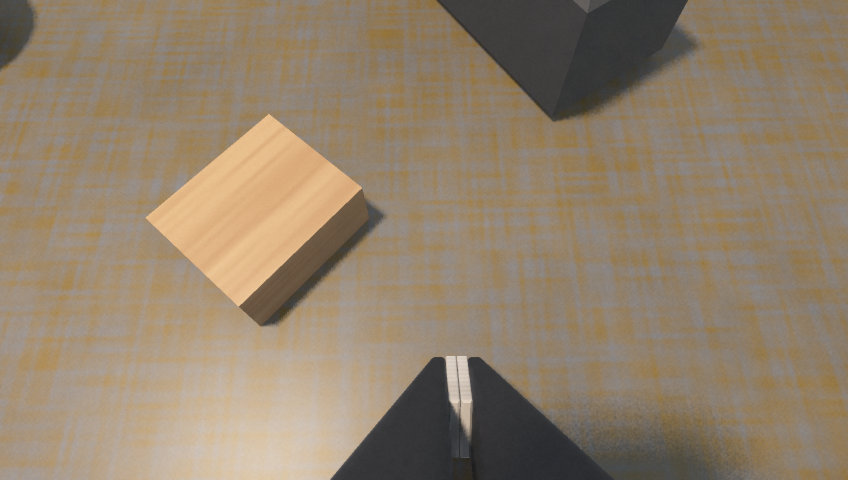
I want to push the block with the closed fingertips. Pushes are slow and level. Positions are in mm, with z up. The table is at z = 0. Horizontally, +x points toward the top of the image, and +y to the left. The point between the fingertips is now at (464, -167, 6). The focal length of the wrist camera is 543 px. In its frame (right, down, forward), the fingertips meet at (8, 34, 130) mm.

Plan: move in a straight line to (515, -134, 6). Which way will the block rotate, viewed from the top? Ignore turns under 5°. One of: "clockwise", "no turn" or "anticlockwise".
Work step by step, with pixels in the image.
The push goes from (455, 382) to (333, 194).
In the image, it goes mostly up.
The center of mass is at (264, 218). Projected to the push's height, it's at (268, 223).
The push's line passes right of the center of mass.
Pushing up, right of the center of mass, turns it counterclockwise.
Answer: anticlockwise
